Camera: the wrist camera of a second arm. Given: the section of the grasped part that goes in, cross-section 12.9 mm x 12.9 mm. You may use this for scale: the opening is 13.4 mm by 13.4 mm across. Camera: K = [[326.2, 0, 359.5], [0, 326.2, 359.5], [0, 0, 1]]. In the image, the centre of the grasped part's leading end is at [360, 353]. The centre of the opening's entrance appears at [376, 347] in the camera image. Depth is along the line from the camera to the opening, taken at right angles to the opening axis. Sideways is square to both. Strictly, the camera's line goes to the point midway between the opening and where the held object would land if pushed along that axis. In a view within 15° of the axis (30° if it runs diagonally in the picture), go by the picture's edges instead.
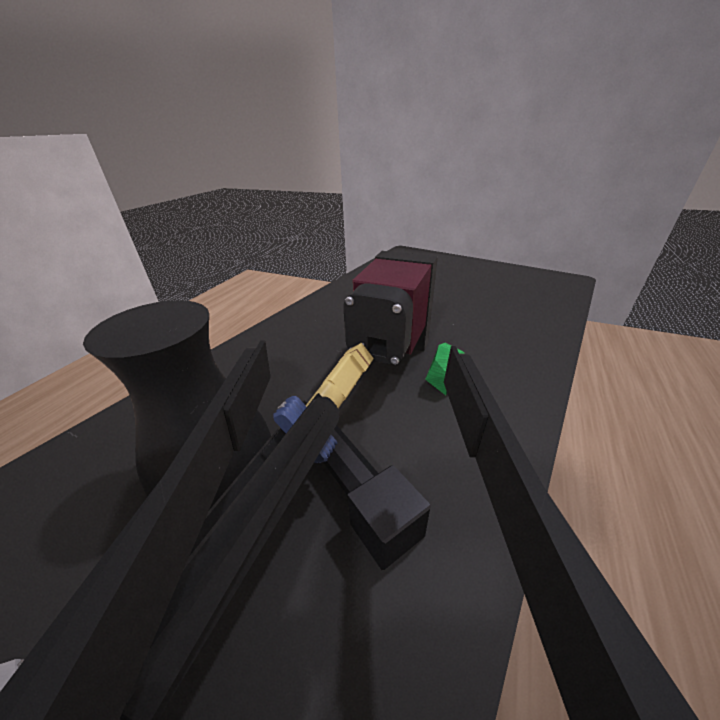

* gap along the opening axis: 11.9 mm
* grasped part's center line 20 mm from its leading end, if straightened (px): [347, 371]
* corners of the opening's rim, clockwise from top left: [367, 336], [386, 340], [385, 357], [367, 353]

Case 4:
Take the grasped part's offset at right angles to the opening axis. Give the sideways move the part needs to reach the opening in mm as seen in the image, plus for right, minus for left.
+6.0 mm

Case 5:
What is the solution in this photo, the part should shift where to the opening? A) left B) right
B
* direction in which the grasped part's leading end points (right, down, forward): [0.39, -0.55, 0.74]
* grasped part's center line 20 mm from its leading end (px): [347, 371]
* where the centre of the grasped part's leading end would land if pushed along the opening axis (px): [367, 344]
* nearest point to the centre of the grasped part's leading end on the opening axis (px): [370, 356]
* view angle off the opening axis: 39°
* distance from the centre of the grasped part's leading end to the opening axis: 6.6 mm
